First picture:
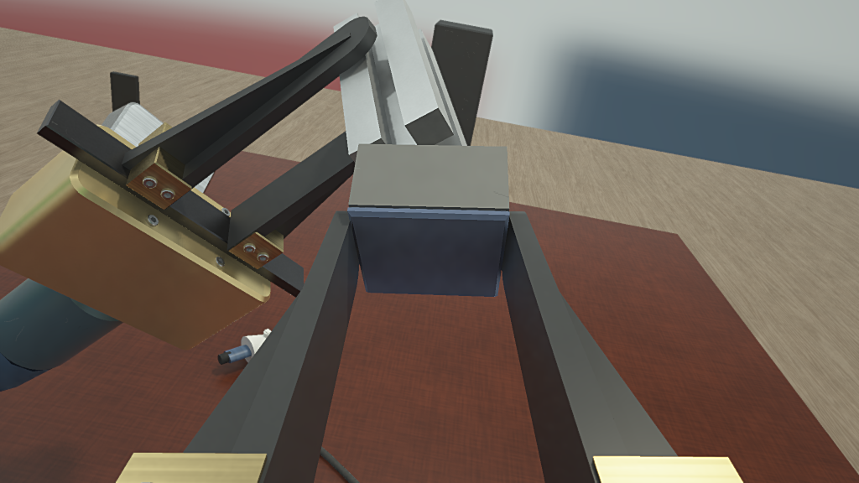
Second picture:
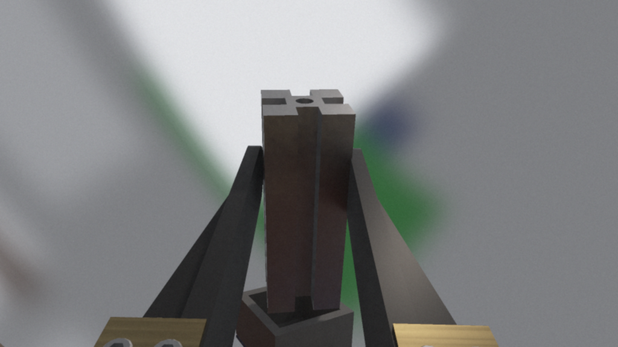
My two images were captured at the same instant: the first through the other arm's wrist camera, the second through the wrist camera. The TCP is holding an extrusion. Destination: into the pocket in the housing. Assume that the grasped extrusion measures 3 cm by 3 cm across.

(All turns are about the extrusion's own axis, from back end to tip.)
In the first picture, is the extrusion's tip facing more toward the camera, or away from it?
toward
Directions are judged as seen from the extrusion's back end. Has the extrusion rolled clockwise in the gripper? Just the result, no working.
no
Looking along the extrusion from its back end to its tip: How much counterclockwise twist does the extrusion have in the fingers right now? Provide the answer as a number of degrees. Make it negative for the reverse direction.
7.7
